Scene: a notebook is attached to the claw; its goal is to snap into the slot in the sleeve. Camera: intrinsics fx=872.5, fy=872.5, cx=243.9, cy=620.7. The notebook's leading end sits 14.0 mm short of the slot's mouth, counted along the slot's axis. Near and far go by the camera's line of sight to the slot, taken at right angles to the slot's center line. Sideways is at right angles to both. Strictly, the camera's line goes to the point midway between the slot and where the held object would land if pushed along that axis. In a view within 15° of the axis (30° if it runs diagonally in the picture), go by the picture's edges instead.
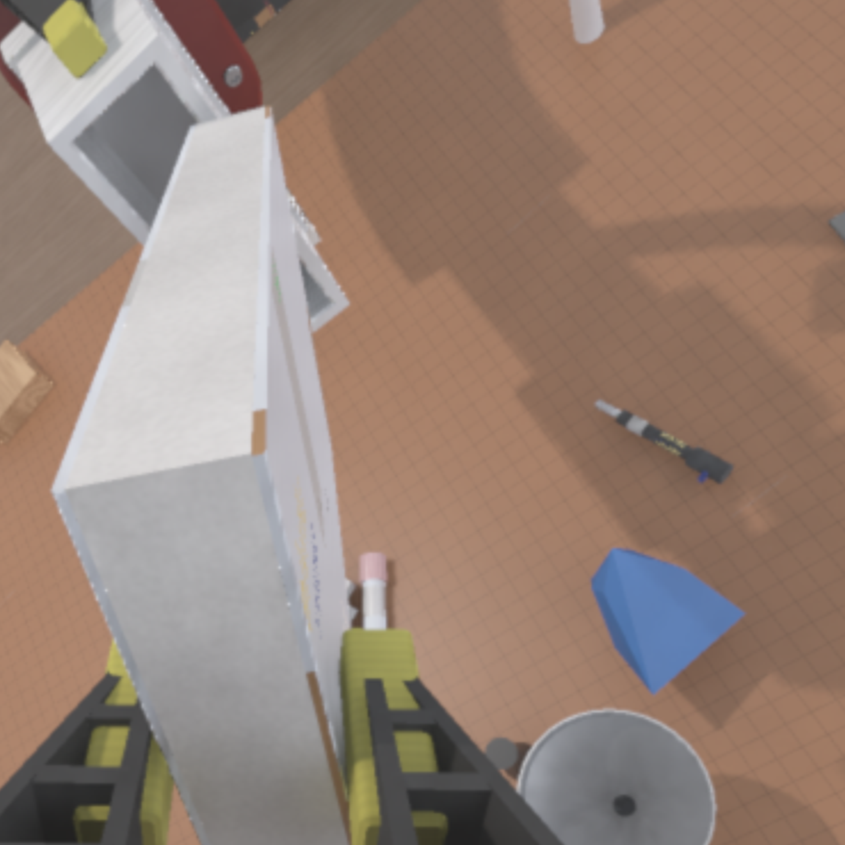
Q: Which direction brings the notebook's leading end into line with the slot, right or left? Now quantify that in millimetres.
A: left, 3 mm

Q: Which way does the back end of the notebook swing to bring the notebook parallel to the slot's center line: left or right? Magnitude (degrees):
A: right, 9.8 degrees

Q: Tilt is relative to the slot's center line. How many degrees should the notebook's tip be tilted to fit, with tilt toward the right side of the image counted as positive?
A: -9.8°

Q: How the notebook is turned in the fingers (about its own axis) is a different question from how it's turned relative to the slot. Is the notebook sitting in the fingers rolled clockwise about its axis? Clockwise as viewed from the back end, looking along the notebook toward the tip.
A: no

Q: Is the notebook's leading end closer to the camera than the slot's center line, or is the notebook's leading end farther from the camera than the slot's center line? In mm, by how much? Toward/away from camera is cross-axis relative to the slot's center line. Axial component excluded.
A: farther, 6 mm

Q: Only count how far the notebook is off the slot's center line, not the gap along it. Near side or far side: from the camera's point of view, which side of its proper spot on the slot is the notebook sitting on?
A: Far side

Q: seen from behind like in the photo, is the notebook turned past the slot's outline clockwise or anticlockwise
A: clockwise

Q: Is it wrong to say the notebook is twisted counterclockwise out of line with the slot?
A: Yes

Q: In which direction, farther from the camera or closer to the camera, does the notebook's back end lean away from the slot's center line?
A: closer

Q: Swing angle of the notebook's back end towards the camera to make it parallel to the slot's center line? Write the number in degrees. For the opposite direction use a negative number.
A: -23.3

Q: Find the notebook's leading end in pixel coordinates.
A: (266, 288)

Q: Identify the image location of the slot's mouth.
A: (219, 234)

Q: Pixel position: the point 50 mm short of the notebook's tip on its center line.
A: (264, 393)

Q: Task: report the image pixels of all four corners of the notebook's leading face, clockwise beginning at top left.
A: (191, 125), (270, 105), (328, 420), (263, 433)

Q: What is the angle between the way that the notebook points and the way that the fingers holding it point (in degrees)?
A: 0.0 degrees

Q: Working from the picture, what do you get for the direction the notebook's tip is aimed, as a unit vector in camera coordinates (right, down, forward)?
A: [0.03, -0.63, 0.78]

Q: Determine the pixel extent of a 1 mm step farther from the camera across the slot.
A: 4.3

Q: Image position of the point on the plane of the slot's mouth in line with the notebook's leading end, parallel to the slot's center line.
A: (245, 249)

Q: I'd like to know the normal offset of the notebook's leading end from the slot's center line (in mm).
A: 7 mm
